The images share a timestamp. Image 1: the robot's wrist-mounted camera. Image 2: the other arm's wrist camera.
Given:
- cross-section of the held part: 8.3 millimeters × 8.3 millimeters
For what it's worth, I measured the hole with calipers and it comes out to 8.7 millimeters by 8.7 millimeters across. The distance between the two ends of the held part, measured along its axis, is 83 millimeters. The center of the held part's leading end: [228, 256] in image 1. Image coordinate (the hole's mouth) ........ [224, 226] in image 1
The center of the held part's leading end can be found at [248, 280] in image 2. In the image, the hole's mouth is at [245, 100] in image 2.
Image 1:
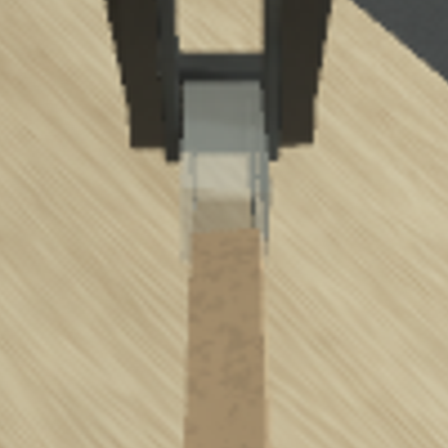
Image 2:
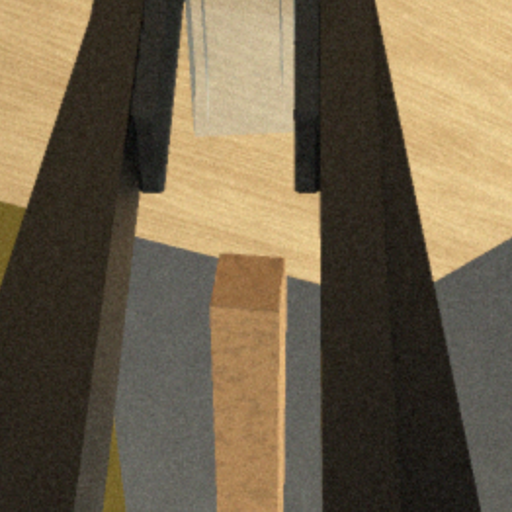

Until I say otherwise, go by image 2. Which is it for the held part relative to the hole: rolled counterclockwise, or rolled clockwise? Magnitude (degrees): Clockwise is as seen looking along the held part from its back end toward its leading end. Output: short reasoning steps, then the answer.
Across its leading end, its midline runs from [214, 277] to [283, 283]
Matched to the hole, that would run from [214, 281] to [283, 279]
So it's rolled about 9° counterclockwise
=> Counterclockwise, 9 degrees
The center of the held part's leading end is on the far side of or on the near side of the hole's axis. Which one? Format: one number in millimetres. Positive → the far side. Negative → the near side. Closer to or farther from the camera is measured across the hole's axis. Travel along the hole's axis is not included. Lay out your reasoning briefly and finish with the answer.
Image 2: leading end at [248, 280], hole at [245, 100]
Image 1: leading end at [228, 256], hole at [224, 226]
Let g be the gap along the axis, d the offset away from image 2's camera, and s the offset to the right in image 2
s ≈ -0.5 mm
In image 2 it looks 21.5 mm out along the axis: 0.77 g - 0.64 d = 21.5
In image 1 it looks 3.6 mm out along the axis: 0.57 g + 0.82 d + 0.07 s = 3.6
Solving: g = 20.0 mm, d = -9.5 mm
=> -9.5
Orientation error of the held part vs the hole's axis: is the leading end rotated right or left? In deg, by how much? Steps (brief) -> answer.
Leading end at [248, 280]
30 mm back along its center line: [250, 429]
If it were straight, that would be at [256, 440]
The difference has a component of 4.9 px left
At about 7.57 px/mm, that's 4.9 / 7.57 = 0.6 mm
Its back end leans asin(0.6 / 30) = 1° that way, so its leading end points right
=> Right, 1 degree
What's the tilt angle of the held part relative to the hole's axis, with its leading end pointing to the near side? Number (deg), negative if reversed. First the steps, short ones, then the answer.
Leading end at [248, 280]
30 mm back along its center line: [250, 429]
If it were straight, that would be at [256, 440]
The difference has a component of 11.4 px to the far side
At about 6.41 px/mm, that's 11.4 / 6.41 = 1.8 mm
Its back end leans asin(1.8 / 30) = 3° that way, so its leading end points to the near side
=> 3
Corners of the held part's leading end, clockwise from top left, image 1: [190, 232], [259, 226], [265, 279], [198, 285]
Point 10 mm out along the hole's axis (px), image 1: [226, 269]
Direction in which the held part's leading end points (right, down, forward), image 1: [0.00, -0.53, 0.85]
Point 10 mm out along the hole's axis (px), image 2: [248, 163]
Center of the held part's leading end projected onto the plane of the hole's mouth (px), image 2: [243, 154]
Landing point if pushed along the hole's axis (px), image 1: [224, 167]
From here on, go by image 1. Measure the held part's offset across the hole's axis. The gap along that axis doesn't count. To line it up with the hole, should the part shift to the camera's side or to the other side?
the other side
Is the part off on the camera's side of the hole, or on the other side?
the camera's side
